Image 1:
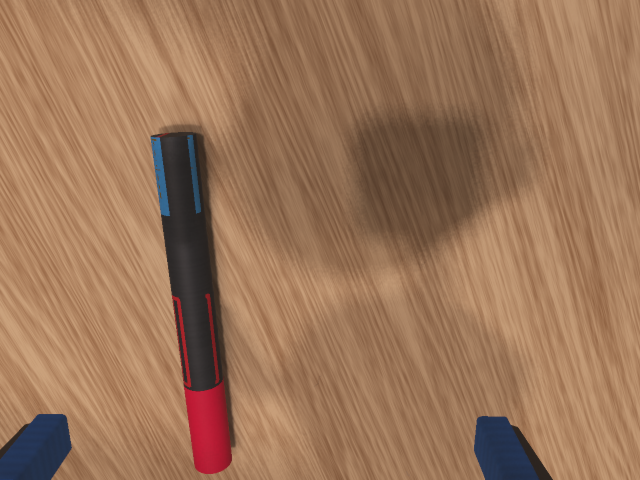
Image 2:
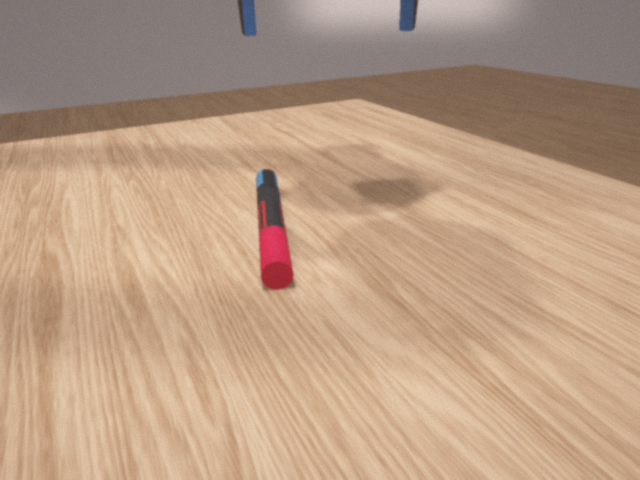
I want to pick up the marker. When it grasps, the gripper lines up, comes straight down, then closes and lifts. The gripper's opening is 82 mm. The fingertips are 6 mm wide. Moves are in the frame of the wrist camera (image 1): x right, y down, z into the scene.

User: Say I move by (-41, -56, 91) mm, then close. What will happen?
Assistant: It's held firmly, and lifts cleanly.
